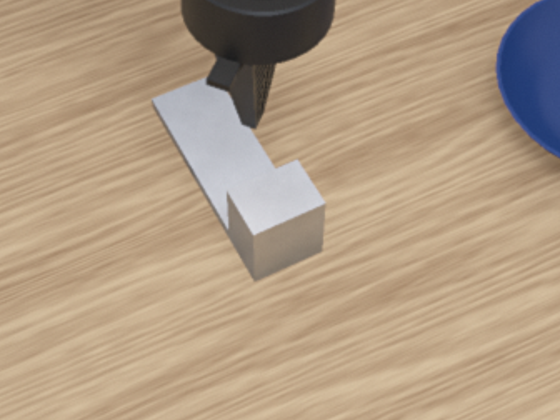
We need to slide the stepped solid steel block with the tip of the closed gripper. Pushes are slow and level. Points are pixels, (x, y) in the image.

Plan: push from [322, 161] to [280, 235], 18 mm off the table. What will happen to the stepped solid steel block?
It slides, and turns clockwise by about 25° (seen from above).
